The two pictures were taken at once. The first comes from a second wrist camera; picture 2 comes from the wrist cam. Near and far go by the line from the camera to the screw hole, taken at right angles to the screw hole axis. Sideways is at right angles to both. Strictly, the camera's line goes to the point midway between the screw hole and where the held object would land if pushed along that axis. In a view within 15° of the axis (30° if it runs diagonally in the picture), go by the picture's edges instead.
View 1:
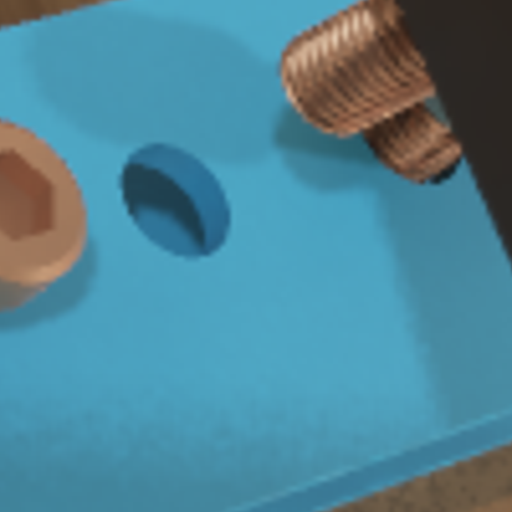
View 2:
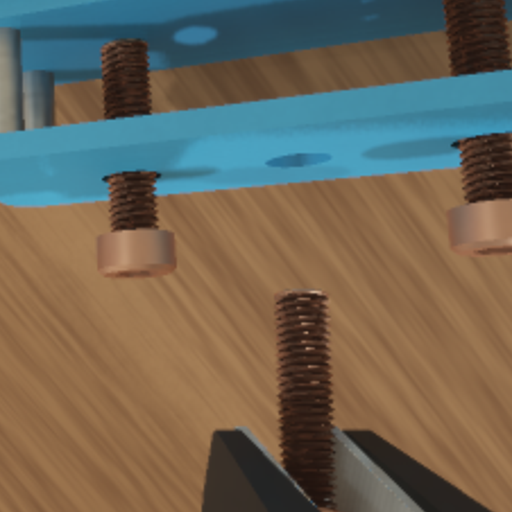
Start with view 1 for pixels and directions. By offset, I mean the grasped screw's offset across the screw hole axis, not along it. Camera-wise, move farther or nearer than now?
Nearer

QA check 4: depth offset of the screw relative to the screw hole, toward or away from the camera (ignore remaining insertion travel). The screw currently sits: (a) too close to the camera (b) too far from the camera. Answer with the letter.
b

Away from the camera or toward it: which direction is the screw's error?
Away from the camera.

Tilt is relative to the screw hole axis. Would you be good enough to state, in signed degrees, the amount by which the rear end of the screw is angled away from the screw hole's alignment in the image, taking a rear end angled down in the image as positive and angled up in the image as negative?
+6°

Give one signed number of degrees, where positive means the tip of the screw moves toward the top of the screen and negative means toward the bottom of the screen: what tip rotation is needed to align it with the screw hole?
-6
